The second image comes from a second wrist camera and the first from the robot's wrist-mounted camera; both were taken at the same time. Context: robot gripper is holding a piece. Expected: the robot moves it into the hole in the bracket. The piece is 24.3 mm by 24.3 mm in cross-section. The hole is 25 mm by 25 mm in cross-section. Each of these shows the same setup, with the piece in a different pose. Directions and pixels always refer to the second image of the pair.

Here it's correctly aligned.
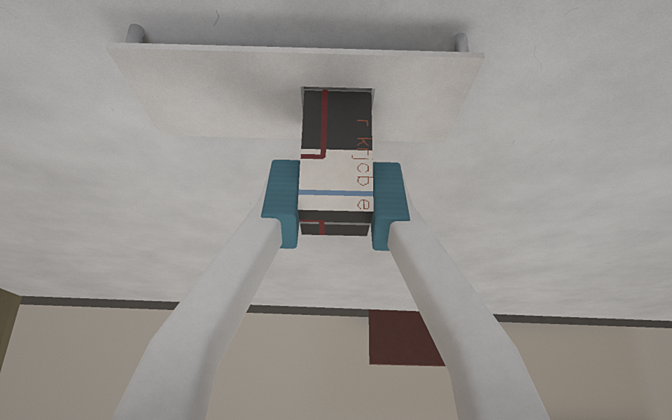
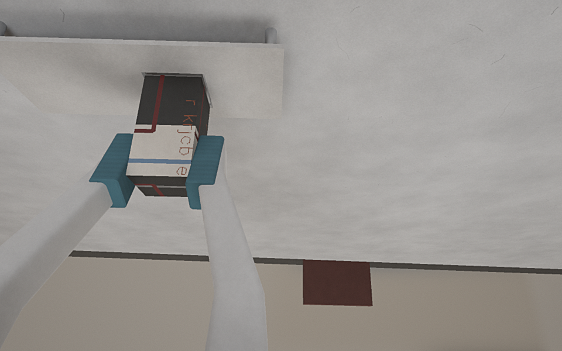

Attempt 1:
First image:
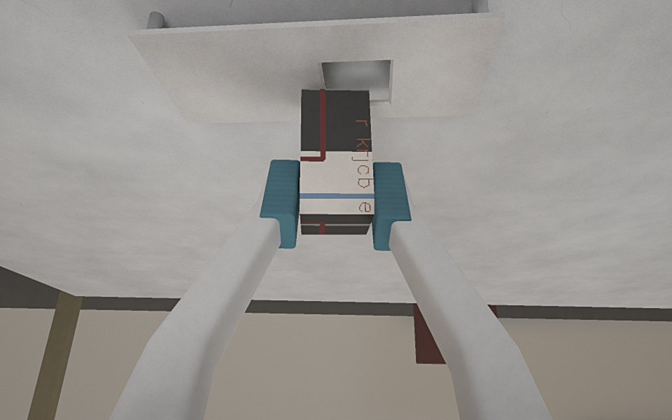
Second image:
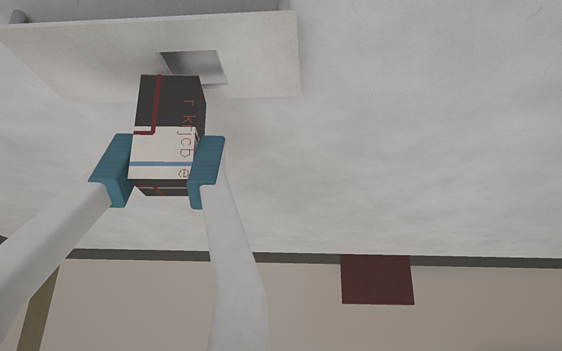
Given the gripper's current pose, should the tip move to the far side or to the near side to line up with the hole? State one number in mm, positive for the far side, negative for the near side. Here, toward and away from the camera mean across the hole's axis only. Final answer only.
-6.2
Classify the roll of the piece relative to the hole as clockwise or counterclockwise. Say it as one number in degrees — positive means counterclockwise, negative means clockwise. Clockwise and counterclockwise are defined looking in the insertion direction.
-7.5
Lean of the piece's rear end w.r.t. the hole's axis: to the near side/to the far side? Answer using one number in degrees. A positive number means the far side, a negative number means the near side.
2.6
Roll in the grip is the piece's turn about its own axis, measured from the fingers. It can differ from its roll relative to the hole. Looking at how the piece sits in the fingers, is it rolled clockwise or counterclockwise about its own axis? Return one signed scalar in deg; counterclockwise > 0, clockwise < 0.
-1.8
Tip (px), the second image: [176, 89]
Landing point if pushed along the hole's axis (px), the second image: [178, 76]
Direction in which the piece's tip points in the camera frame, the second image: [-0.01, -0.94, 0.33]

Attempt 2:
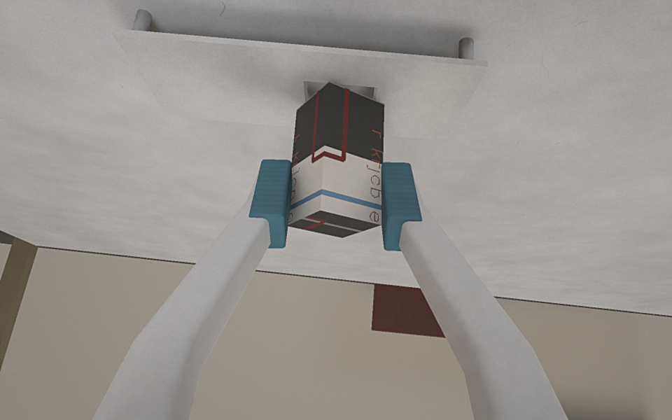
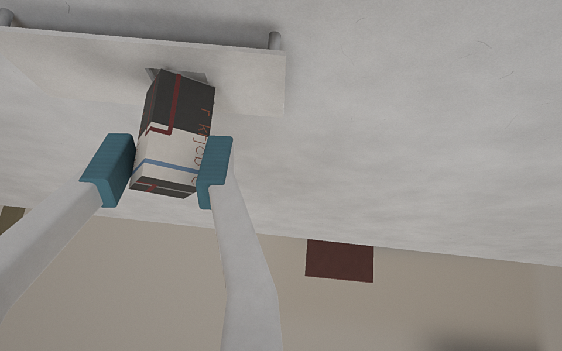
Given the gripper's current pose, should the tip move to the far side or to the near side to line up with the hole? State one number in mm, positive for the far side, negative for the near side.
2.4
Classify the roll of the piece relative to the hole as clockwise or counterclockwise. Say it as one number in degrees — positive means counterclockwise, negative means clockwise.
-31.6
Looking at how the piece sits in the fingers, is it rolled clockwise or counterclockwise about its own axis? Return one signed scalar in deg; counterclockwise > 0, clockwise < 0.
-31.4
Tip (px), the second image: [180, 89]
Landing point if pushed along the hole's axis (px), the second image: [181, 84]
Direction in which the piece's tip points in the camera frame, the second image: [0.05, -0.95, 0.31]

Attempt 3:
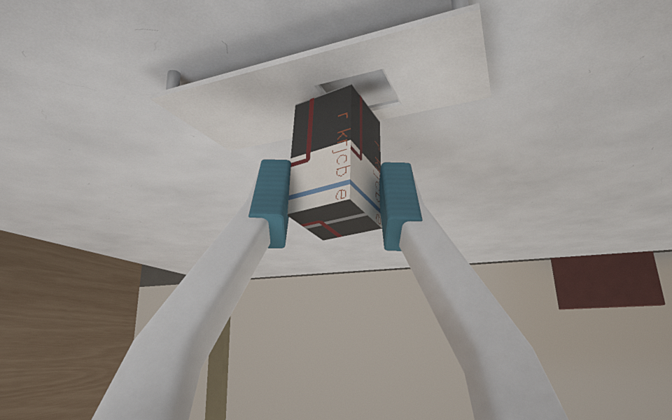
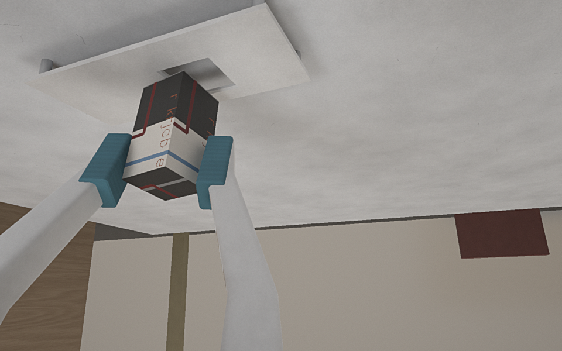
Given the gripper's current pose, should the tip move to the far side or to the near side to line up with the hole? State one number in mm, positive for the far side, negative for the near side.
-5.0
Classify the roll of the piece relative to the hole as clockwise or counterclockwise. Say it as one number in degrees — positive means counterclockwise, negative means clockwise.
7.8
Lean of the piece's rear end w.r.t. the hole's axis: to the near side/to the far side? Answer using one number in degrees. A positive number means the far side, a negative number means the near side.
-9.3
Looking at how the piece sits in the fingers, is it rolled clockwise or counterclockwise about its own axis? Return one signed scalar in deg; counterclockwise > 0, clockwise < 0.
30.8
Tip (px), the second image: [182, 94]
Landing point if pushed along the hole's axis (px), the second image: [182, 83]
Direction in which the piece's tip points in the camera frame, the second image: [0.03, -0.89, 0.46]
